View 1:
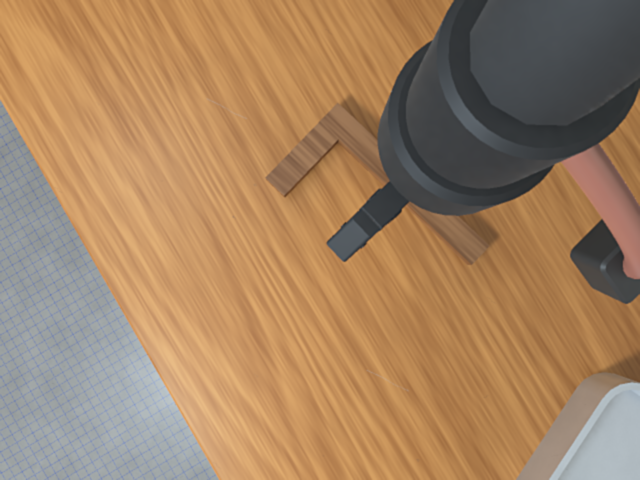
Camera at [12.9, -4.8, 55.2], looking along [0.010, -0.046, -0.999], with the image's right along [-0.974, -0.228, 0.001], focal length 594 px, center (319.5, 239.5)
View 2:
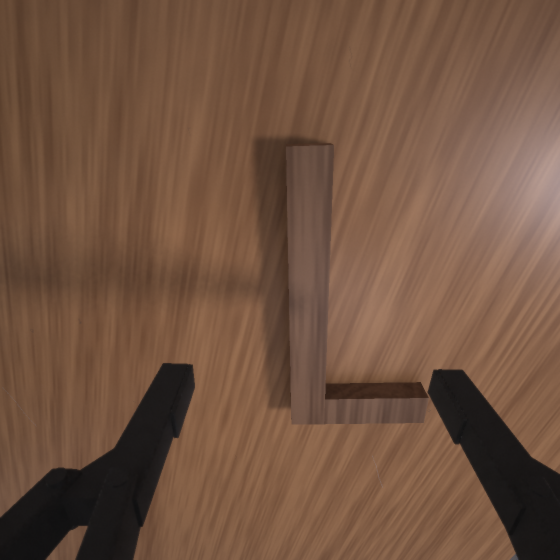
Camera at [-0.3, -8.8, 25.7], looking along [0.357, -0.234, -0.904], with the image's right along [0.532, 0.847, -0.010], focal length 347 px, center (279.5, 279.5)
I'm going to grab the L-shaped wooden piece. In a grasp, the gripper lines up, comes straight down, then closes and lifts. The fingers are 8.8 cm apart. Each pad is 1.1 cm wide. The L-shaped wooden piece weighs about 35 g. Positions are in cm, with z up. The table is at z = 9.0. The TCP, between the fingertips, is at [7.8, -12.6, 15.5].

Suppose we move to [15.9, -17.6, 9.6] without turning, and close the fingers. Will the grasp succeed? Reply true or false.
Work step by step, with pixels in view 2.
Open fingertips: [232, 429] and [369, 432]
Their height above the table: 0.6 cm
Way in: clear.
Between the pads: nothing. They close 0.8 cm to the side of it.
Answer: false

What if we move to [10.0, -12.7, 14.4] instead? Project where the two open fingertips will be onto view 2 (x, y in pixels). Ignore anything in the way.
[230, 392] and [436, 397]

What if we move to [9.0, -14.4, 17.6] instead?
[161, 460] and [415, 465]

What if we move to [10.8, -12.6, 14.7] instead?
[241, 408] and [448, 412]

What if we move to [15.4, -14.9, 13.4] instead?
[258, 462] and [426, 466]

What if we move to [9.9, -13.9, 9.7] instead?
[223, 339] and [381, 342]

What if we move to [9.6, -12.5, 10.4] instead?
[238, 332] and [406, 335]

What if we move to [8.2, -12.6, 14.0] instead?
[208, 357] and [419, 362]
